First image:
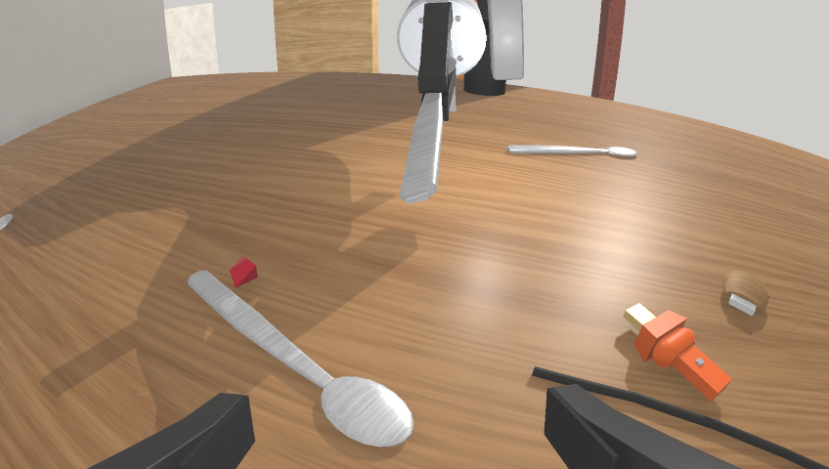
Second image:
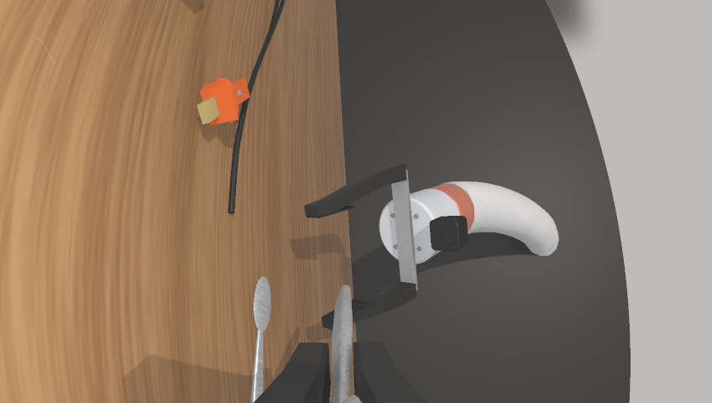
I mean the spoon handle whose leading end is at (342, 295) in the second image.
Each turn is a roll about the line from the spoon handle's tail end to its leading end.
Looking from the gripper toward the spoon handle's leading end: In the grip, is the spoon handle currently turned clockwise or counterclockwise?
clockwise

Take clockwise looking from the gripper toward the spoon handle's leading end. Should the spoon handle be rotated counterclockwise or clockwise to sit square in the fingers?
counterclockwise

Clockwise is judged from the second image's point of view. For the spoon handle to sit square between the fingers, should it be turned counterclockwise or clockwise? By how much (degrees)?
counterclockwise, 20 deg
